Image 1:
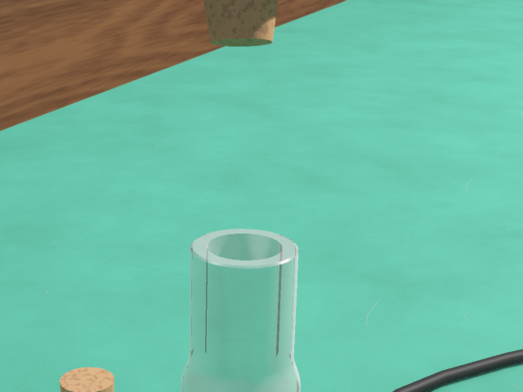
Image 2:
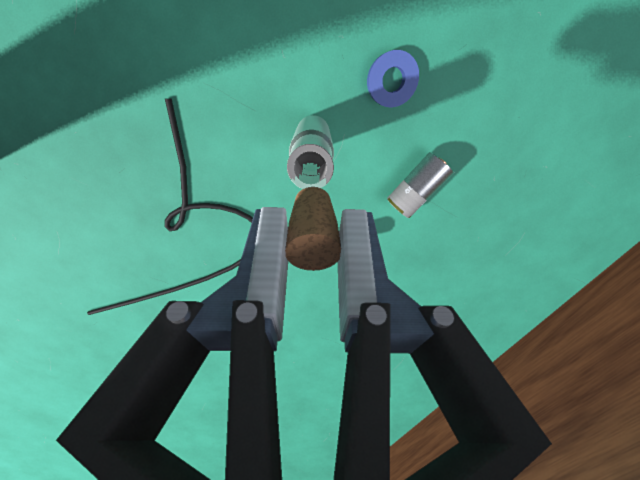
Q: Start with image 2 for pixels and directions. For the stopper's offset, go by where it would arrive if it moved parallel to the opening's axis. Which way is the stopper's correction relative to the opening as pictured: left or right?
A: Left
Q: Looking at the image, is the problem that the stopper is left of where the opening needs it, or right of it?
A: It's right of it.
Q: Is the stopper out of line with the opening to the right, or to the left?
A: right
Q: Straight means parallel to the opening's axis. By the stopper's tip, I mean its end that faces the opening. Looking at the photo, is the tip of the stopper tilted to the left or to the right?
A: To the left.
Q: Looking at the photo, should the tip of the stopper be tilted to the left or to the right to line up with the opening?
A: To the right.
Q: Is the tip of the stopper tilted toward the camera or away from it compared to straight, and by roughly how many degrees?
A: Toward the camera, 18°
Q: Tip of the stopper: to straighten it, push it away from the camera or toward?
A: Away
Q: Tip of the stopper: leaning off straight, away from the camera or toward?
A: Toward
